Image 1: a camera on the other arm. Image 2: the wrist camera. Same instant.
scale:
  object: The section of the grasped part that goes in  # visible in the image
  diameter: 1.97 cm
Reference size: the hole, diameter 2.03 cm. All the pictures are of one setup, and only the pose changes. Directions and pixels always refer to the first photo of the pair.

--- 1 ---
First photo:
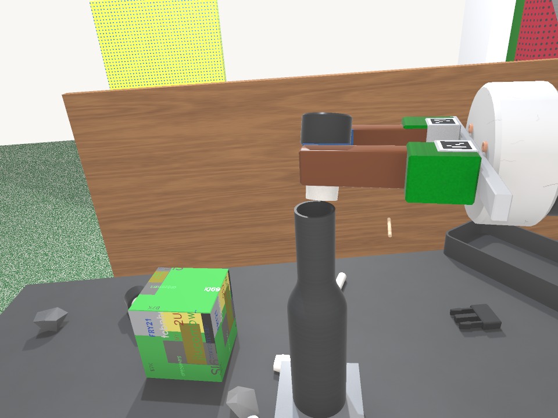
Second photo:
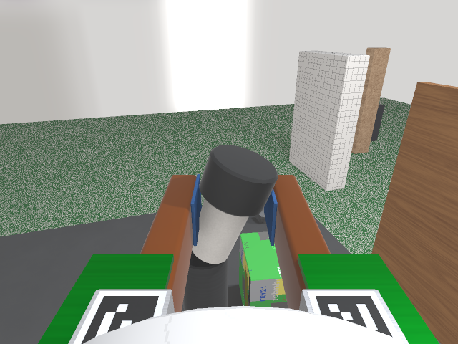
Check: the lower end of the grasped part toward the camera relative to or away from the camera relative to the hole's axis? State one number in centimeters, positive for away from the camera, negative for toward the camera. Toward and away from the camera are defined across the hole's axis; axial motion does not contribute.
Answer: 0.28
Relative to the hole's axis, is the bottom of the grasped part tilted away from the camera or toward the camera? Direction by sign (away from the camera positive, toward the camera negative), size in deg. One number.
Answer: -18.3

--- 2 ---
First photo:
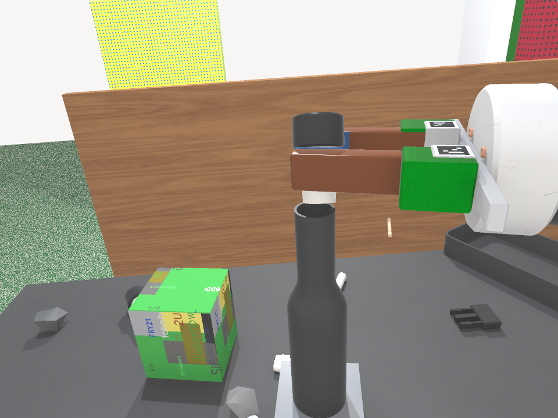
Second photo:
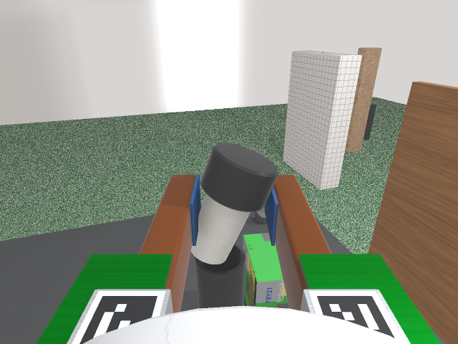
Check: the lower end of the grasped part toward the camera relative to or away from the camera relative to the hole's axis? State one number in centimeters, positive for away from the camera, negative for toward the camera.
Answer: -0.56
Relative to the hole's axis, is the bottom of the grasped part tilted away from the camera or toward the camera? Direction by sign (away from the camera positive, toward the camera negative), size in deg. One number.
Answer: -20.7

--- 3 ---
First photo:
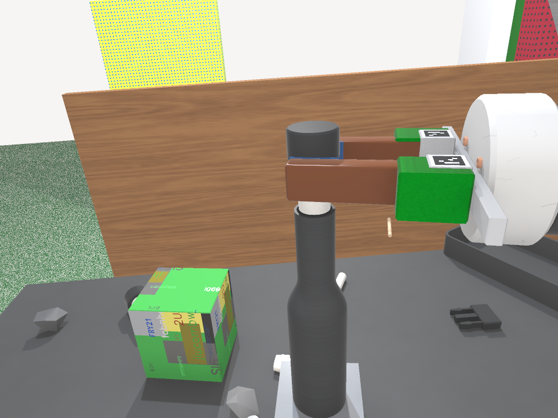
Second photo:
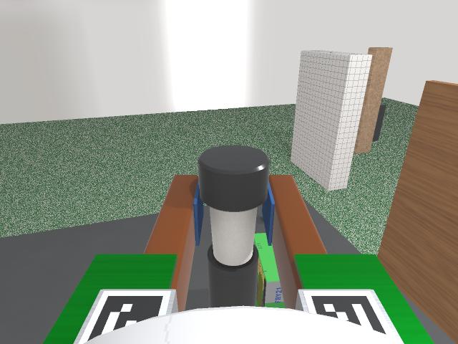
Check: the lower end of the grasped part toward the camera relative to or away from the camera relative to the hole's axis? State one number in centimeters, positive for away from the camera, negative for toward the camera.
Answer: 0.00
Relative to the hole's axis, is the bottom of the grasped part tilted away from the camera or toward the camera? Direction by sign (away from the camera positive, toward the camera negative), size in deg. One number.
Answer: 0.0
